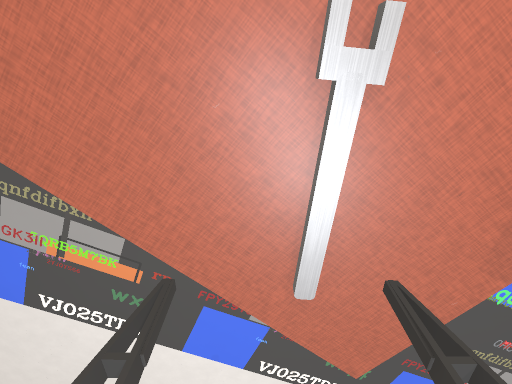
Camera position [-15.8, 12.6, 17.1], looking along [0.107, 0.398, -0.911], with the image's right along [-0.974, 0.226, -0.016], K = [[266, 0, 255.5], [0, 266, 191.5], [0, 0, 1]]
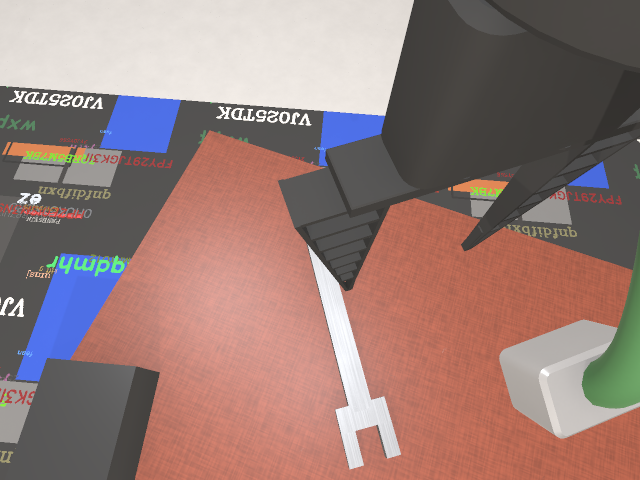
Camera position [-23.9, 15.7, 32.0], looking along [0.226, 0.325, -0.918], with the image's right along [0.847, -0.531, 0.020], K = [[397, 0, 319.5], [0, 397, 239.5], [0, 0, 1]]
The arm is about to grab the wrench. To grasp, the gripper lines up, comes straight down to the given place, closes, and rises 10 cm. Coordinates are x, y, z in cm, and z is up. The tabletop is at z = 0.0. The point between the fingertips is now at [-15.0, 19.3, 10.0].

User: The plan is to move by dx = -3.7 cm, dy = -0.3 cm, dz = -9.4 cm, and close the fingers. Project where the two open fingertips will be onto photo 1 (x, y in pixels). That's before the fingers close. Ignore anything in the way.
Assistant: [268, 166] and [380, 166]

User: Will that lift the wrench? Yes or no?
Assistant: Yes

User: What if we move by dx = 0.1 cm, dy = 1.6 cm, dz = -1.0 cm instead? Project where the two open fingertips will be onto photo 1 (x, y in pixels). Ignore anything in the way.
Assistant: [195, 296] and [373, 298]

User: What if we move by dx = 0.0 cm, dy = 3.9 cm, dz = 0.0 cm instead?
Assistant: [209, 356] and [386, 358]

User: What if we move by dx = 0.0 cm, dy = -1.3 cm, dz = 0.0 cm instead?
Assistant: [161, 253] and [382, 254]

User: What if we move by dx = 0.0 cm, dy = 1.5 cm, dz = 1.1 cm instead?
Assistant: [181, 342] and [399, 345]
